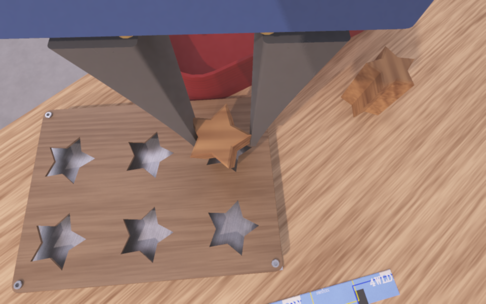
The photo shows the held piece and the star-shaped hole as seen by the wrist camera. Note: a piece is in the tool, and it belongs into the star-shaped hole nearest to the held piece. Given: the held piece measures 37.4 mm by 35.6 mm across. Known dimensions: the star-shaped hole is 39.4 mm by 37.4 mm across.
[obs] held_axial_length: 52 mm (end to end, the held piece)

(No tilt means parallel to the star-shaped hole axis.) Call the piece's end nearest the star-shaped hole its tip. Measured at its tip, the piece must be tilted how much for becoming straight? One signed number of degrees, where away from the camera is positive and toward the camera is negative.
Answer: -14°
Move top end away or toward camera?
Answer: away
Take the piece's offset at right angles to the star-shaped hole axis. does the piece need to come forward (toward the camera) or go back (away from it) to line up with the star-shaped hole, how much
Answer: forward, 1.6 mm
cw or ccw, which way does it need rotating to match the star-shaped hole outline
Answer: ccw
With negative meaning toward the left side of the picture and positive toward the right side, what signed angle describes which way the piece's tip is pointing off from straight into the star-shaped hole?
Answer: +5°
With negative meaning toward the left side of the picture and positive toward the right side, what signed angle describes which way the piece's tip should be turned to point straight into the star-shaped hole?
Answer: -5°
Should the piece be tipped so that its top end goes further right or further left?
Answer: right
